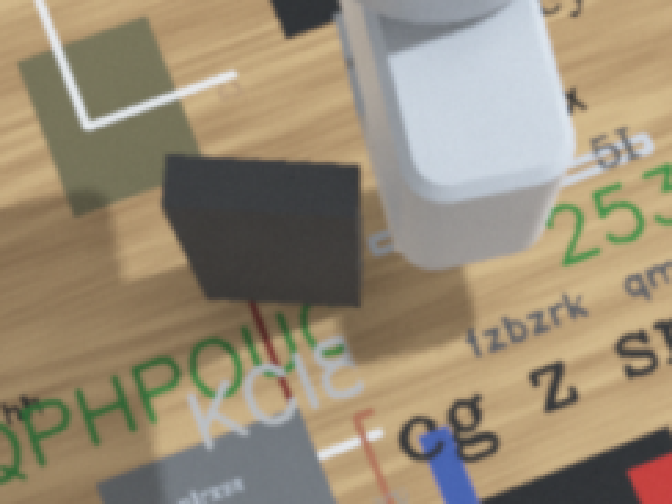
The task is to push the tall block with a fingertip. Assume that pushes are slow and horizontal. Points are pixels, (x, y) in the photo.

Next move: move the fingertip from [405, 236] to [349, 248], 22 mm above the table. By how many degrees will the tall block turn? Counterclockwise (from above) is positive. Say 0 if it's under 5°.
0
